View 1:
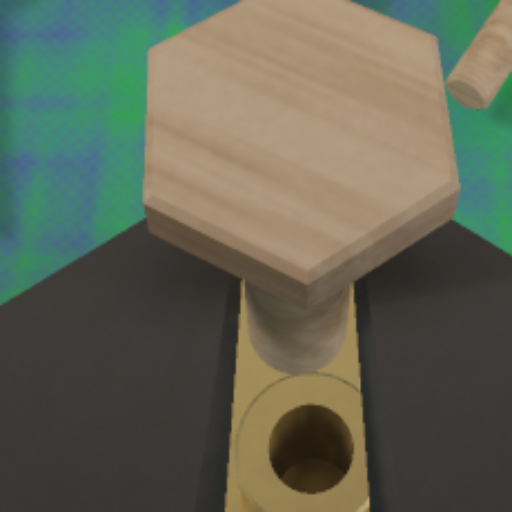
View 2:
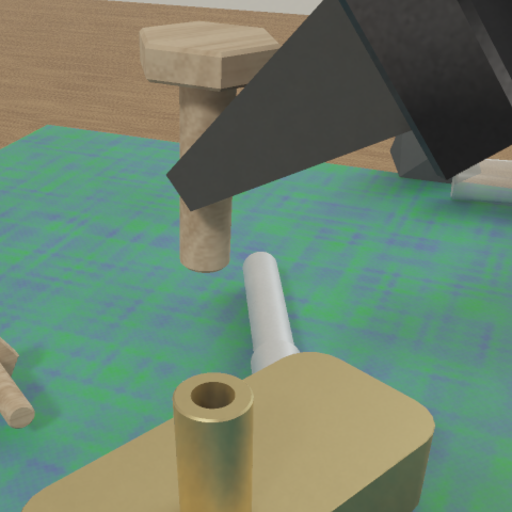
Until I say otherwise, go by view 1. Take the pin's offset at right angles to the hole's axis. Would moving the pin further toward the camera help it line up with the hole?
Yes
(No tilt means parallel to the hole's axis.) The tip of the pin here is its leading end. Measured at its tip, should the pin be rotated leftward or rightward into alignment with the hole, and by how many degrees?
Rightward, 1.5°
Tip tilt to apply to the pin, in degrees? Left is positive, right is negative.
-1.5°
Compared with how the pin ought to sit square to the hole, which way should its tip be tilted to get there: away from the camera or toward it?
Toward it
